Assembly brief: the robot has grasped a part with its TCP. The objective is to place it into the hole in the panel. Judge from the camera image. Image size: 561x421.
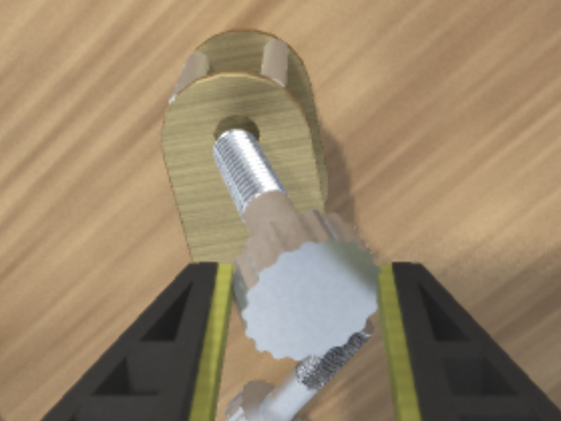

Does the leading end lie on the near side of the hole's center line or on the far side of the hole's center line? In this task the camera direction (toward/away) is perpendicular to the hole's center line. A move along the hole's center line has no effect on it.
Near side

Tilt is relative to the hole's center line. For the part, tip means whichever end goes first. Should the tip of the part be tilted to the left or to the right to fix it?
The tip should be tilted to the right.

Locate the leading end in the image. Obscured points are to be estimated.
(234, 148)

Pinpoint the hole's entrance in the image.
(237, 135)

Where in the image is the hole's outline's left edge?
(214, 131)

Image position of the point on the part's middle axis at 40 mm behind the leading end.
(311, 296)

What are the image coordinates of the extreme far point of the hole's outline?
(233, 155)

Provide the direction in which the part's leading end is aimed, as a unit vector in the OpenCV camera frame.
[-0.33, -0.40, 0.86]

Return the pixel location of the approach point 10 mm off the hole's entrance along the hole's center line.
(232, 161)

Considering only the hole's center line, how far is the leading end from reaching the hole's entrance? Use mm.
7.6 mm

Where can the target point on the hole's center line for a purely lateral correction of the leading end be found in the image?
(233, 154)

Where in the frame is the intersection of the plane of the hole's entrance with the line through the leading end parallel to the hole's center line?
(238, 129)

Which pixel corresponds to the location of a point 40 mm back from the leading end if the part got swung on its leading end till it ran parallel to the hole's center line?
(206, 292)
